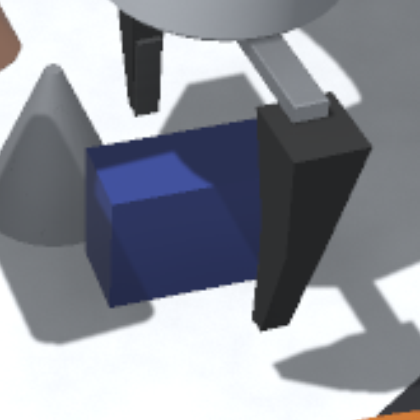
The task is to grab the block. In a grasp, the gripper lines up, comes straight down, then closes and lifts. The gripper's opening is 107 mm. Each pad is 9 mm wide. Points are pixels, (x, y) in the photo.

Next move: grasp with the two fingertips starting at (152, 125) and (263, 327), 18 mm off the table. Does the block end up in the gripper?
Yes
